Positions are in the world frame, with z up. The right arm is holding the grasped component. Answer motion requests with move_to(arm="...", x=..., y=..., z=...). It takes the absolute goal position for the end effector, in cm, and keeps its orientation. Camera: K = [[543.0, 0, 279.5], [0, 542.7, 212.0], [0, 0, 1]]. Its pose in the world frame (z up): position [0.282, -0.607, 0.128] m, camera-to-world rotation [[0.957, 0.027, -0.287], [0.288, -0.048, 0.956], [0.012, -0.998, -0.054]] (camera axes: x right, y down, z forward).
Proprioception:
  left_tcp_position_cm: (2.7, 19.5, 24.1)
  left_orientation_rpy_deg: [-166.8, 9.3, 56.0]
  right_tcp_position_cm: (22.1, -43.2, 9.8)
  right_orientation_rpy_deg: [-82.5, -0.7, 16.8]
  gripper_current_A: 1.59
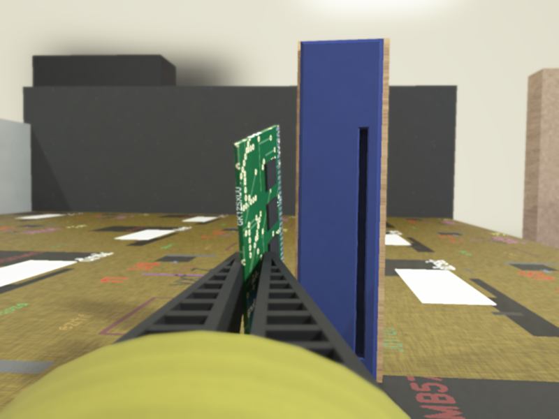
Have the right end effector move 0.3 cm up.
move_to(arm="right", x=22.1, y=-43.2, z=10.1)

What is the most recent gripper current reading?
1.59 A

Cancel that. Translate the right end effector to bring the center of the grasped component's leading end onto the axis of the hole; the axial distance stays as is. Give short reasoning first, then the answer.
Now at (22.1, -43.2, 9.8)
Move by (3.0, 0.3, -0.1)
x: 22.1 + 3.0 = 25.1
y: -43.2 + 0.3 = -42.9
z: 9.8 - 0.1 = 9.7
=> move_to(arm="right", x=25.1, y=-42.9, z=9.7)
